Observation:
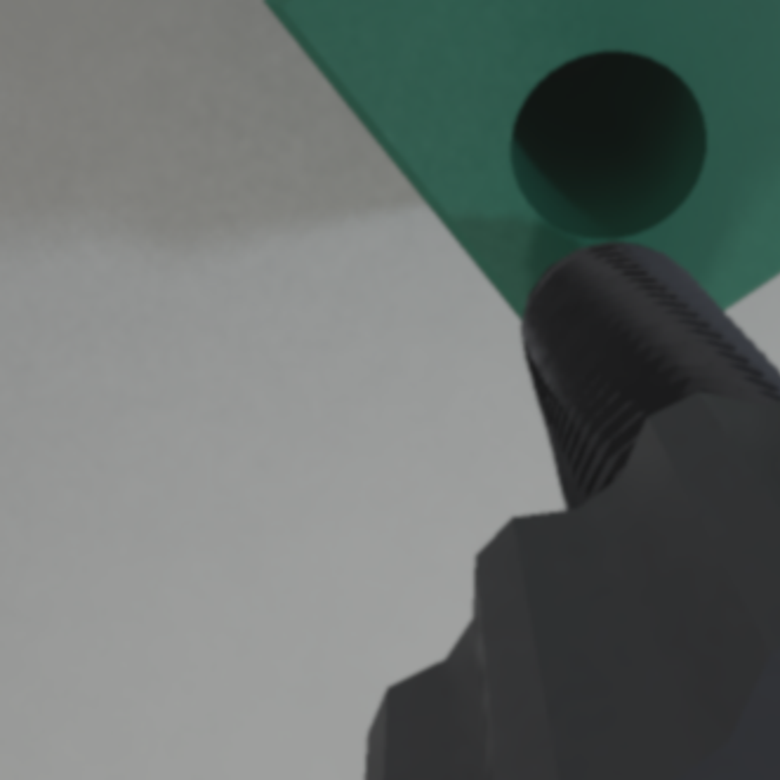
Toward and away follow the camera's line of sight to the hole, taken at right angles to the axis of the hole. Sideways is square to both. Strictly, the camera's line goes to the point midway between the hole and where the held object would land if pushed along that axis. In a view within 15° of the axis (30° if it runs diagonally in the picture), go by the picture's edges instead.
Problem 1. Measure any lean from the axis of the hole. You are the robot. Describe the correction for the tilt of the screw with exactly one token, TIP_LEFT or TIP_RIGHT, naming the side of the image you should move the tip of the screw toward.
TIP_RIGHT
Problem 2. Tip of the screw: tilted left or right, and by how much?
Left by 4°
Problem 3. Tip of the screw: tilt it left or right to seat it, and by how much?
Right by 4°
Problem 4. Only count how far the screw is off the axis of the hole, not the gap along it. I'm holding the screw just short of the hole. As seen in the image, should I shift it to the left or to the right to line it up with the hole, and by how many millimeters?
To the right, 5.9 mm
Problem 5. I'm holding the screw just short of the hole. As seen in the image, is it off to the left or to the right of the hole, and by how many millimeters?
To the left, 5.9 mm
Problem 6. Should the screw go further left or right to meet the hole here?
right
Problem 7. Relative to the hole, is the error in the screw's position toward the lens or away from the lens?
Away from the lens
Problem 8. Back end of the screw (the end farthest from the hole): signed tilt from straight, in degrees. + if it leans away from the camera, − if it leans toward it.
-10°
